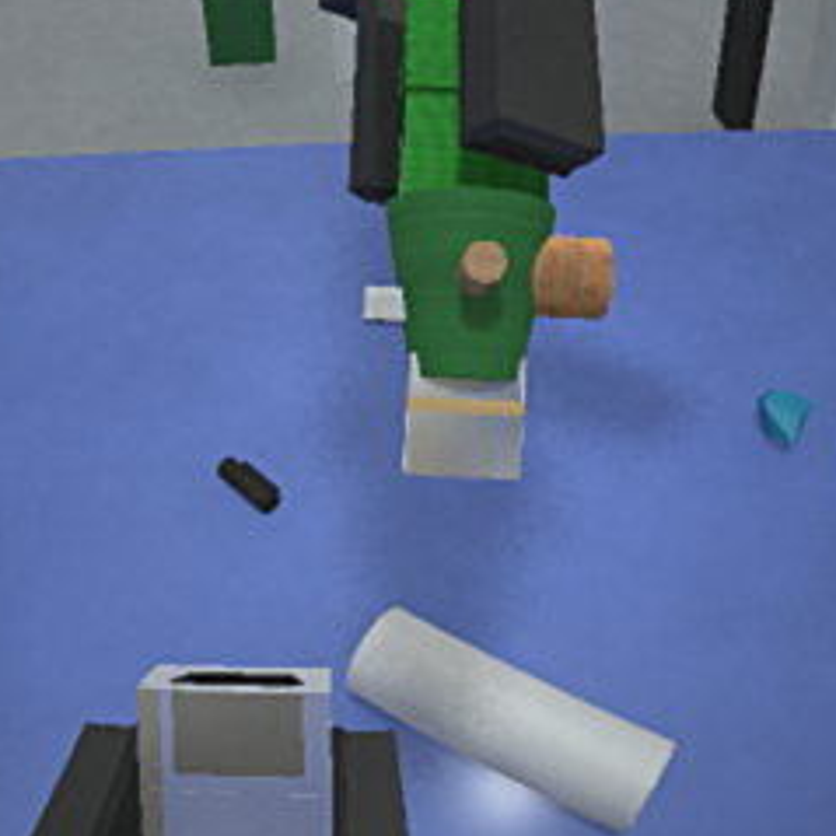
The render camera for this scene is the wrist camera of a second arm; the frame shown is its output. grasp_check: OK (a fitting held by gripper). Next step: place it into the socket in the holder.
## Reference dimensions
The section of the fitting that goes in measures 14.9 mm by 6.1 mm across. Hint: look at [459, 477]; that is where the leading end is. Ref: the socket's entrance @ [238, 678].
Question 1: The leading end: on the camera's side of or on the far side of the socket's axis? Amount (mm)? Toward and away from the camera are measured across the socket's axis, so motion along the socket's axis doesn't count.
0.5 mm to the far side
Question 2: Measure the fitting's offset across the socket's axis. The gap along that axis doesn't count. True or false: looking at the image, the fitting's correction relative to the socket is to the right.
False
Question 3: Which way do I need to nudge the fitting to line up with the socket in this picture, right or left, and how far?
Left, 27.9 mm
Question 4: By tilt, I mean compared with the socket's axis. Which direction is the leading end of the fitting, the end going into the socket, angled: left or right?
left
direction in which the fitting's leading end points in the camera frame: [-0.08, 0.95, -0.32]
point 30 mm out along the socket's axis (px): [235, 445]
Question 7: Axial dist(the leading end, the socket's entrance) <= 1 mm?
no
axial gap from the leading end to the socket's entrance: 25.5 mm
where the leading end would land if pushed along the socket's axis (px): [463, 674]
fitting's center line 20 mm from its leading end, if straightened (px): [453, 321]
